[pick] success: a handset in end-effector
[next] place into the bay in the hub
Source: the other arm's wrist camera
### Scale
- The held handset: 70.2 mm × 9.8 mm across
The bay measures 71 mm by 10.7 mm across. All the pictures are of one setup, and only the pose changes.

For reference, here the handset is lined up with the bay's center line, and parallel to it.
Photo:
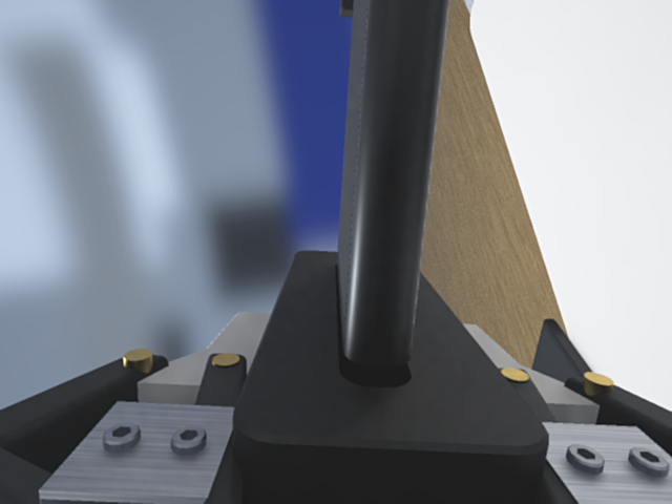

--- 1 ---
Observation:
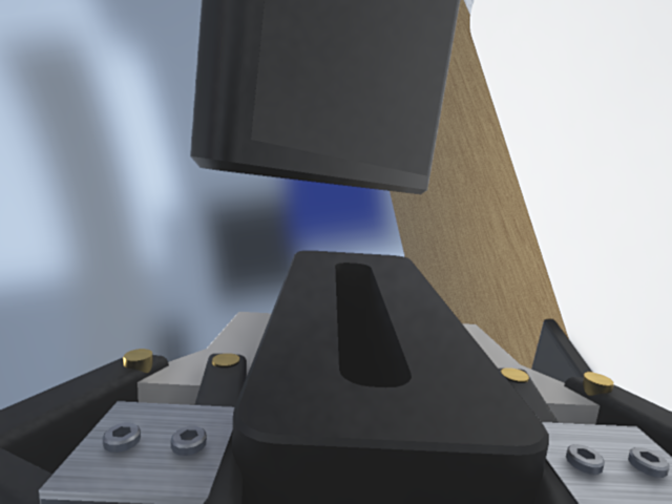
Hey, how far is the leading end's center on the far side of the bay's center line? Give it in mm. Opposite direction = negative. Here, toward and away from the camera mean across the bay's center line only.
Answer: 1.1
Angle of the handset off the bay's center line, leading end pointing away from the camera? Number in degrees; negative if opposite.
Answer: -2
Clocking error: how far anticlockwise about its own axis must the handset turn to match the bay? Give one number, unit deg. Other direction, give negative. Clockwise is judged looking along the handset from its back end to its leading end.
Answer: 38
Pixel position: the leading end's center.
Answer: (341, 185)
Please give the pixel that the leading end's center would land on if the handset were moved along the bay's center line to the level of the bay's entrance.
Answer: (334, 298)

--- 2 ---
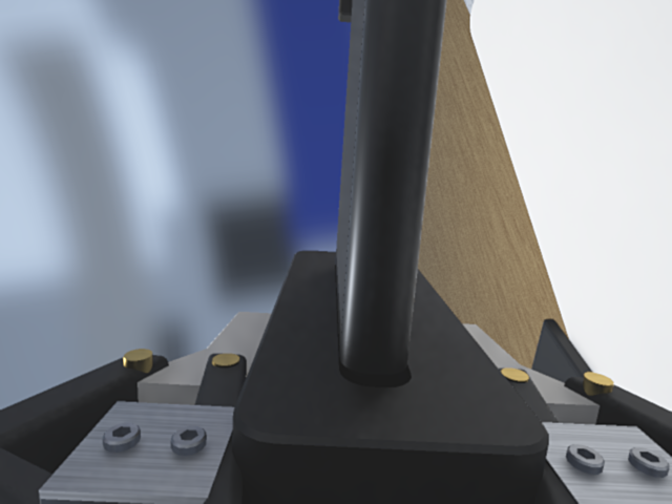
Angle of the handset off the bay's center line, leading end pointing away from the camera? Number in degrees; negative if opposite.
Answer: 0
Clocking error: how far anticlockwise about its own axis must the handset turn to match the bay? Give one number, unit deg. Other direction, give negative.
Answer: 0
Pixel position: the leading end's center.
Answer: (358, 300)
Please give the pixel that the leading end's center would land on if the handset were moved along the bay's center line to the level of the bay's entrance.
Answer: (358, 301)

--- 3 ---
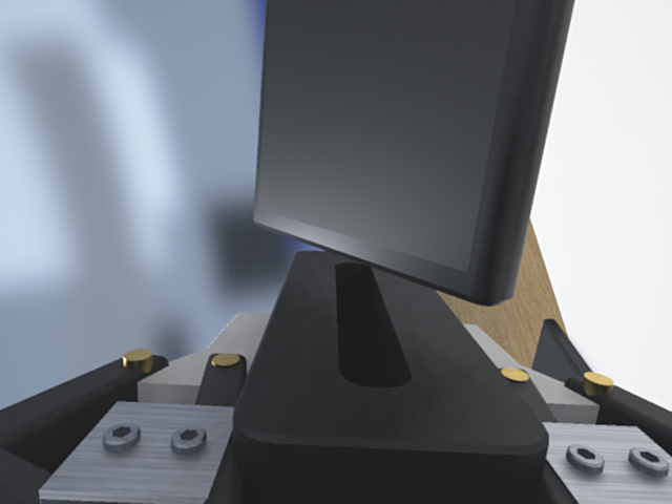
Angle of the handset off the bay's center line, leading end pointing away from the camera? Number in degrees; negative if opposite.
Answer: 1
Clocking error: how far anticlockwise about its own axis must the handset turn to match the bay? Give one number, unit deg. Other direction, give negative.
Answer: -41
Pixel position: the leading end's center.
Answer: (351, 254)
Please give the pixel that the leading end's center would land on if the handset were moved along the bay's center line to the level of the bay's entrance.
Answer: (347, 300)
